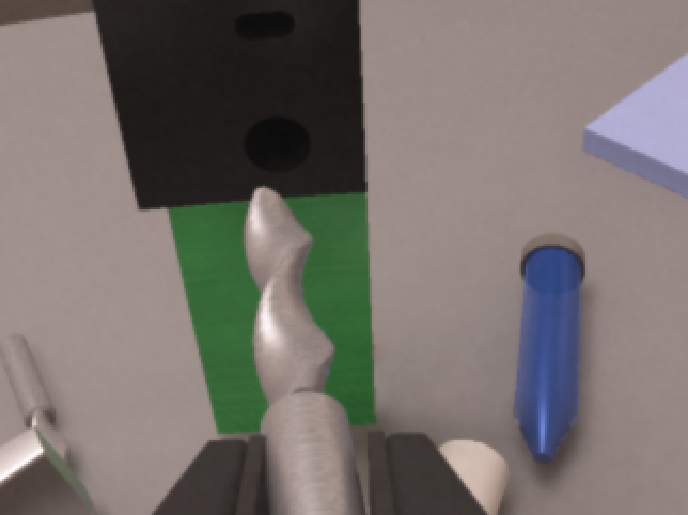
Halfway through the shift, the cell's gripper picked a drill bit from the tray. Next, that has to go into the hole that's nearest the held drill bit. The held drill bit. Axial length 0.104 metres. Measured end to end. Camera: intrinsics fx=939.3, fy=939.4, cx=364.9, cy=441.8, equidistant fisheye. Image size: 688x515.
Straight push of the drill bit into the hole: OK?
Not yet. Tilt the drill bit's rear end 4.7° left and 5.6° away from the camera, pivoting on its leading end. Shift the drill bit 7.0 mm away from the camera. Then slide it straight in.
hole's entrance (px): (277, 145)
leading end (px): (275, 211)
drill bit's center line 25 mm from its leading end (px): (285, 287)
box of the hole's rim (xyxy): [243, 116, 311, 172]
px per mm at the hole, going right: 4.5
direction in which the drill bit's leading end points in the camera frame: [-0.14, -0.70, 0.70]
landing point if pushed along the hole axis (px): (277, 118)
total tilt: 7.3°
